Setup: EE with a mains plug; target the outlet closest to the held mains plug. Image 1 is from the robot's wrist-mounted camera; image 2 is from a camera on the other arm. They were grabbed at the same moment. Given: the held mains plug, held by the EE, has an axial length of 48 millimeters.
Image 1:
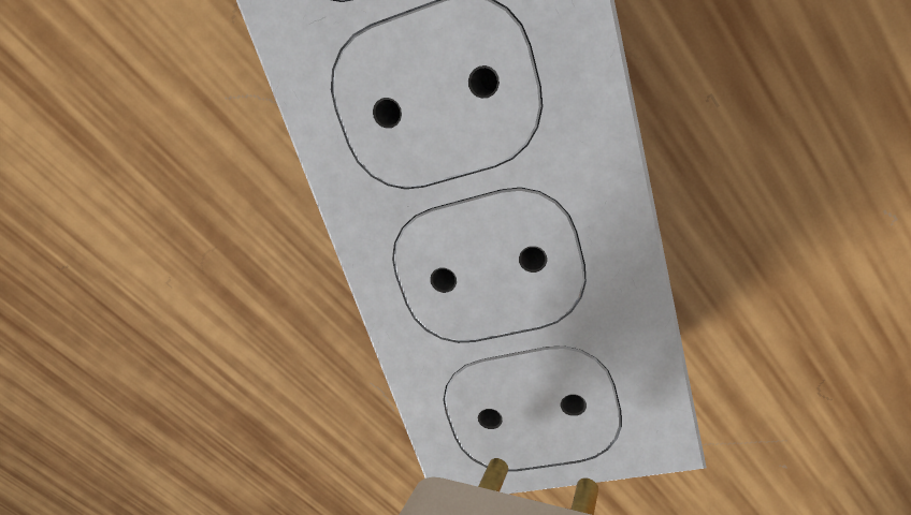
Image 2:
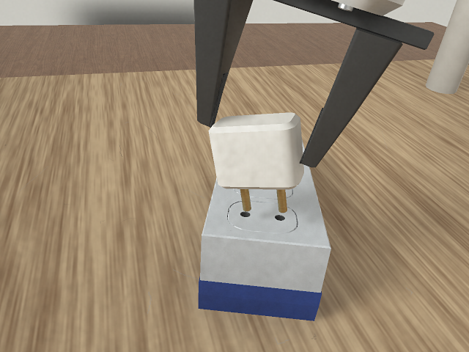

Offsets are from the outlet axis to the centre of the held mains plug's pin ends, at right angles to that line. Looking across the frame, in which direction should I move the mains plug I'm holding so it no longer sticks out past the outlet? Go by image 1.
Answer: To the left.
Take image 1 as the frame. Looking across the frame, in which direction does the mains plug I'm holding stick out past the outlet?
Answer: To the right.
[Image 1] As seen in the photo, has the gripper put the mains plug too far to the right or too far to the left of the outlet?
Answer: It has put it too far to the right.
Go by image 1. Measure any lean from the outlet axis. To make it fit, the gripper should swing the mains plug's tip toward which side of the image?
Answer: Left
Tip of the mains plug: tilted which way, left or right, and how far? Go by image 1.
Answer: 13° to the right
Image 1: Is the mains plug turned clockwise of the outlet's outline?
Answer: Yes.
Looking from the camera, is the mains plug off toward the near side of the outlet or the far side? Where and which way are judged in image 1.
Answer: Far side
